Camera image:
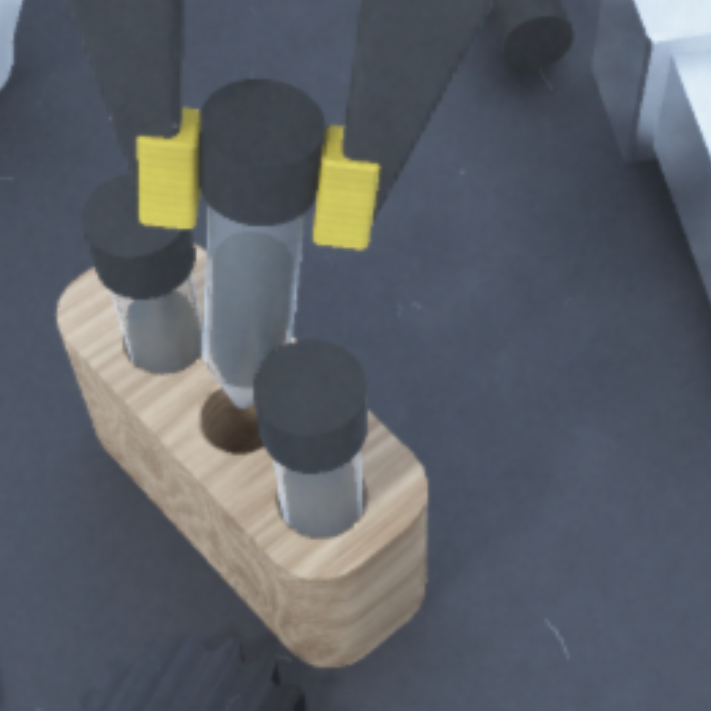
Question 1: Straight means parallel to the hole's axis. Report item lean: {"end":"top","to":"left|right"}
{"end":"top","to":"right"}
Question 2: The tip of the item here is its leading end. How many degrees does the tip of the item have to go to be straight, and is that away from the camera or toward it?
3.4°, away from the camera
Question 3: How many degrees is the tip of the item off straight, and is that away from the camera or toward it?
3.4°, toward the camera
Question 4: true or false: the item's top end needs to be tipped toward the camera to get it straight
true
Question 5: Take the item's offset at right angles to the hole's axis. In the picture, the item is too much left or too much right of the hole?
Too much right
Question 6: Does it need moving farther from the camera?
Yes.
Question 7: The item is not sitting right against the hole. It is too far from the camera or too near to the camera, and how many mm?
Too near to the camera, by 1.9 mm.
